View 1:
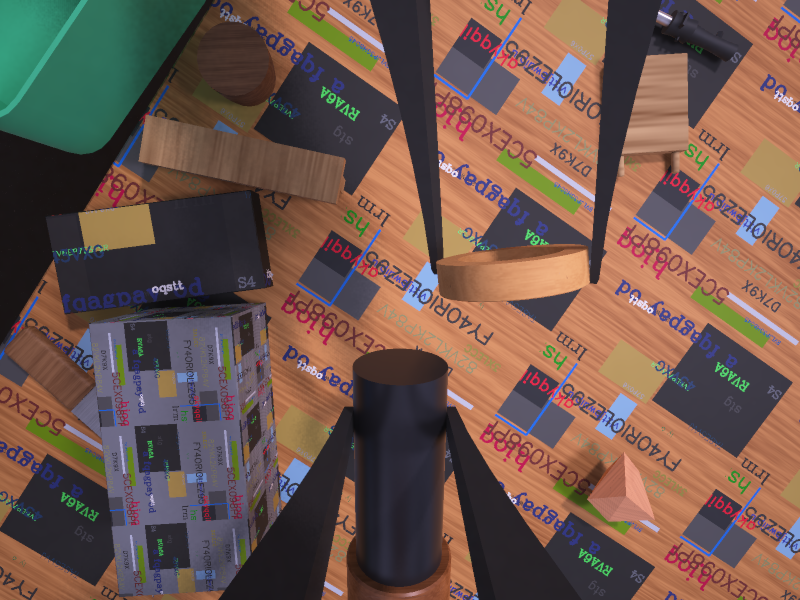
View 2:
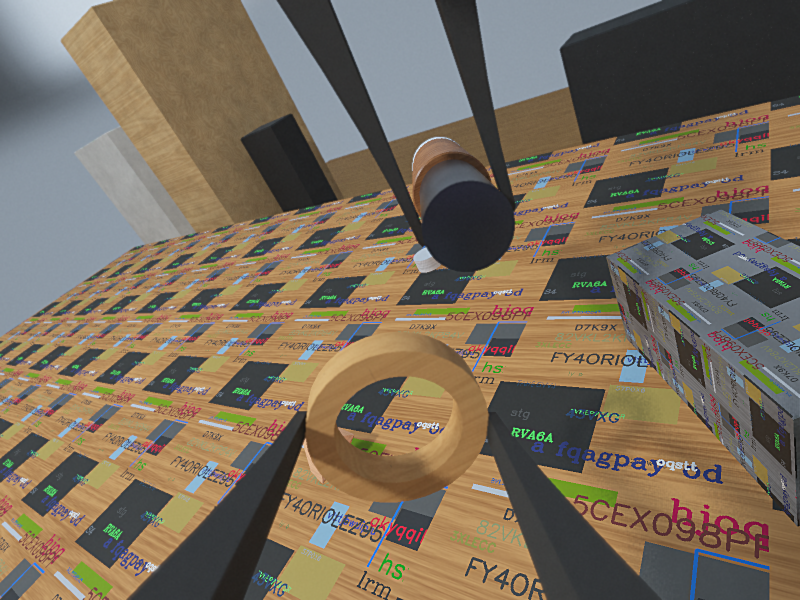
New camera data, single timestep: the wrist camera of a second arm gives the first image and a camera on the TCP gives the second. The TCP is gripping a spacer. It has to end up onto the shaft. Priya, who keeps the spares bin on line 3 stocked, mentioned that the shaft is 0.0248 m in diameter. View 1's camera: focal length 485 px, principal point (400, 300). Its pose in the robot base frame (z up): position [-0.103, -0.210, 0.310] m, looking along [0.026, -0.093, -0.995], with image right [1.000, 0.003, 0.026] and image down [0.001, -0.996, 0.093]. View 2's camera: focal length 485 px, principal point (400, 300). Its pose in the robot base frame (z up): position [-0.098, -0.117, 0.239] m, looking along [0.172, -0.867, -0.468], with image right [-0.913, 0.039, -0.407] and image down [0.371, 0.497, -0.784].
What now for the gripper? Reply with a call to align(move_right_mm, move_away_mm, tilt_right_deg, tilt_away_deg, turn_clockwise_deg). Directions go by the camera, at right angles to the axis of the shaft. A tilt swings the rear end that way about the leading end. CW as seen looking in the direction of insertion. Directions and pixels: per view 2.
align(24.0, -46.3, -8, -2, 0)
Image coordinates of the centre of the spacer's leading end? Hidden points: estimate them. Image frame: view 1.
(512, 286)
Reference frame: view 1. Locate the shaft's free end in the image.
(400, 365)
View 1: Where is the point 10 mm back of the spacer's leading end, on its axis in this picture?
(509, 256)
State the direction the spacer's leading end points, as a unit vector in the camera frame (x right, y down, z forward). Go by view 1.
[0.12, 0.98, 0.17]
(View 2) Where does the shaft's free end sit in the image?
(468, 227)
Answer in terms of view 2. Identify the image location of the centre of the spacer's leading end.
(394, 407)
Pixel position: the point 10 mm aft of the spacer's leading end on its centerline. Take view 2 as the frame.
(398, 430)
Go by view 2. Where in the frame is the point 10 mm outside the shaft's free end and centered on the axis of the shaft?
(472, 237)
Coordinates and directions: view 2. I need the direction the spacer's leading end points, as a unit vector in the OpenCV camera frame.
[-0.12, -0.38, 0.91]
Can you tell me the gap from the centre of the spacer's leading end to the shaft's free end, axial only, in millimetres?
12.6
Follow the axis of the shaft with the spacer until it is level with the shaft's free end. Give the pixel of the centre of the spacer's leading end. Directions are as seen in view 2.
(395, 384)
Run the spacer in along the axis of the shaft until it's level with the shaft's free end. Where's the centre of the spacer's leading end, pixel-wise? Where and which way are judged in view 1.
(509, 323)
